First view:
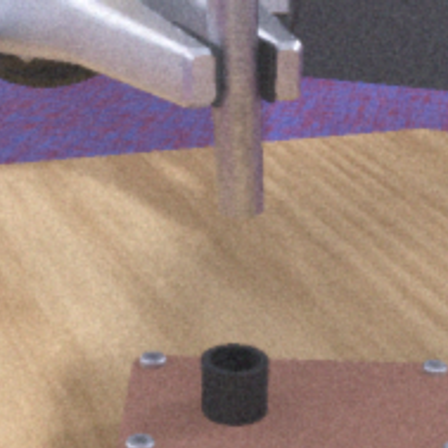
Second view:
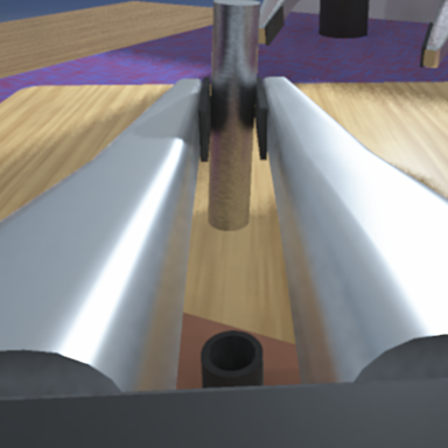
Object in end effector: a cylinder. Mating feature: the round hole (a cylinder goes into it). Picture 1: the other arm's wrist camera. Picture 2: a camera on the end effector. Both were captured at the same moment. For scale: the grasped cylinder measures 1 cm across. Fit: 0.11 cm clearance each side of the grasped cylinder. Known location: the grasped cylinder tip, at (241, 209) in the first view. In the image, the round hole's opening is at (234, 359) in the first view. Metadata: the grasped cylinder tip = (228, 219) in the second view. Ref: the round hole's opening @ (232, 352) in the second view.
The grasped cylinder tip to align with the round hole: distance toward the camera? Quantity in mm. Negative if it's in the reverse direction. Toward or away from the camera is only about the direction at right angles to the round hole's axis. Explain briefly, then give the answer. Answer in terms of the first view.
The first view: tip at (241, 209), round hole at (234, 359)
The second view: tip at (228, 219), round hole at (232, 352)
Let g be the gap along the axis, d the offset away from the first view's camera, and s the offset to the right in the first view
s ≈ 1.1 mm
In the first view it looks 31.5 mm out along the axis: 0.89 g + 0.46 d = 31.5
In the second view it looks 28.6 mm out along the axis: 0.74 g - 0.61 d + 0.29 s = 28.6
Solving: g = 36.5 mm, d = -2.1 mm
So: -2.1

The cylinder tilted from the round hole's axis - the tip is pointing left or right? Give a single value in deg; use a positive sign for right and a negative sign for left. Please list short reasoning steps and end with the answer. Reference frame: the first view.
Tip at (241, 209)
30 mm back along its center line: (234, 61)
If it were straight, that would be at (242, 60)
The difference has a component of 8.2 px left
At about 5.08 px/mm, that's 8.2 / 5.08 = 1.6 mm
Its back end leans asin(1.6 / 30) = 3° that way, so its tip points right
So: +3

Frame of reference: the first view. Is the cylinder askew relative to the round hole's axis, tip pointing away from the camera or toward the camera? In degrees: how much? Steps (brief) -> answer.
Tip at (241, 209)
30 mm back along its center line: (234, 61)
If it were straight, that would be at (242, 60)
The difference has a component of 0.9 px toward the camera
At about 1.33 px/mm, that's 0.9 / 1.33 = 0.7 mm
Its back end leans asin(0.7 / 30) = 1° that way, so its tip points away from the camera
So: Away, 1°
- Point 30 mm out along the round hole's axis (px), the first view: (235, 235)
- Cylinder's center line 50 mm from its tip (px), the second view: (236, 10)
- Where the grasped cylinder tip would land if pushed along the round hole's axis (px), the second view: (231, 345)
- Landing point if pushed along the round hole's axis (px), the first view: (239, 363)
